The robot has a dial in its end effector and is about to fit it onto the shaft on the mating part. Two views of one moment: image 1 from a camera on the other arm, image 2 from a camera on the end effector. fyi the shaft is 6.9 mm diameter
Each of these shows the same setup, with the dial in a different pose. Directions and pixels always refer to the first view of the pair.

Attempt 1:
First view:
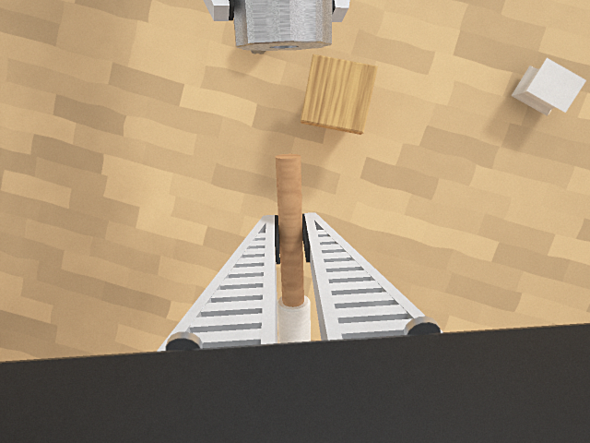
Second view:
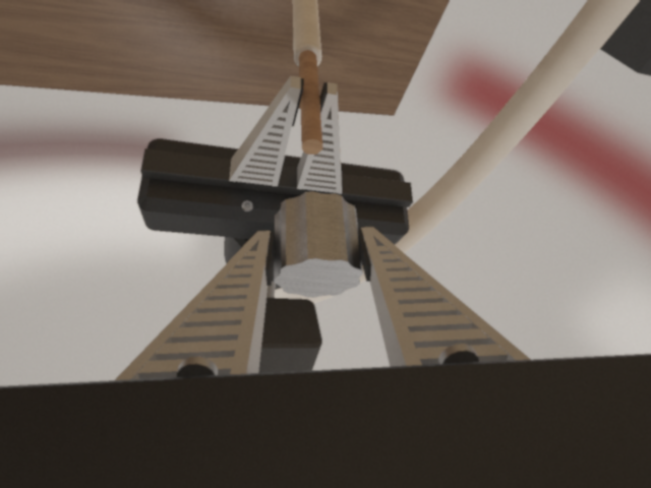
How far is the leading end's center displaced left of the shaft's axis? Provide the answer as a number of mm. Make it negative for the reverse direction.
0.0

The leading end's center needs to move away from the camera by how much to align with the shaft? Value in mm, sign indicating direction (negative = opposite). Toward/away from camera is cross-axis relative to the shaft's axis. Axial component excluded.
0.0

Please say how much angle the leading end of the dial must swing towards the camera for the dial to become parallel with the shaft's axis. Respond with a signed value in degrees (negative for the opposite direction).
0
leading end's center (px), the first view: (284, 47)
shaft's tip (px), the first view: (288, 156)
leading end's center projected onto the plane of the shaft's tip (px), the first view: (288, 156)

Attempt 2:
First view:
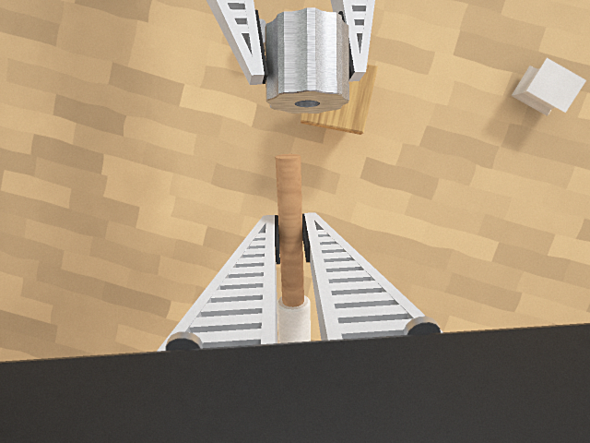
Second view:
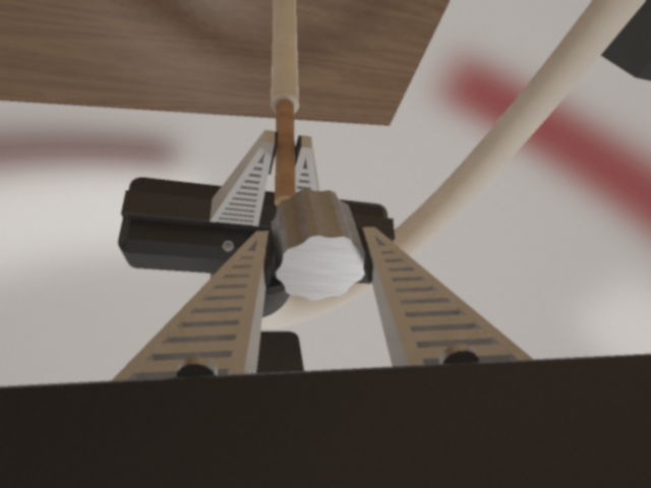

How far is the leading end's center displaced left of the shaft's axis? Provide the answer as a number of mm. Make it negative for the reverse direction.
-5.8

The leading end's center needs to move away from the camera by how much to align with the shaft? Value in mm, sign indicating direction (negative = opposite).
-9.6

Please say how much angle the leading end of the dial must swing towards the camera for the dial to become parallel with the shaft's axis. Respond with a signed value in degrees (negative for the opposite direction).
-19
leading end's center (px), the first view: (307, 103)
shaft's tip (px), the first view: (288, 156)
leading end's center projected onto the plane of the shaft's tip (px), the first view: (308, 149)

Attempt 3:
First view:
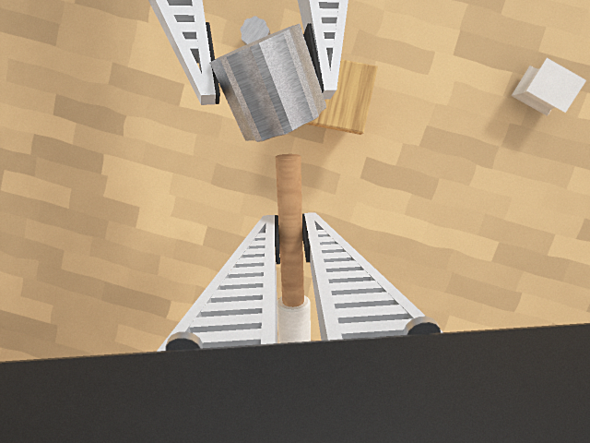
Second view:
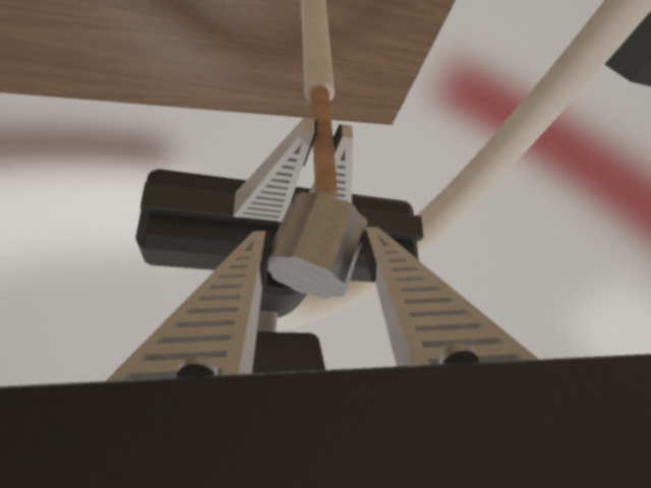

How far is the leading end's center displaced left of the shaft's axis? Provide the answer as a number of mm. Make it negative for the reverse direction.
0.5

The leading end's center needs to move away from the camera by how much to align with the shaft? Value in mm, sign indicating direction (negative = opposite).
-1.5

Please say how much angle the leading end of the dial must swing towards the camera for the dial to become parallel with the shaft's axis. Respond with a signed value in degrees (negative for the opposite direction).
8
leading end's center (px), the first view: (285, 122)
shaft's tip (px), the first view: (288, 156)
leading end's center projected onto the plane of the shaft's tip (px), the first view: (286, 155)
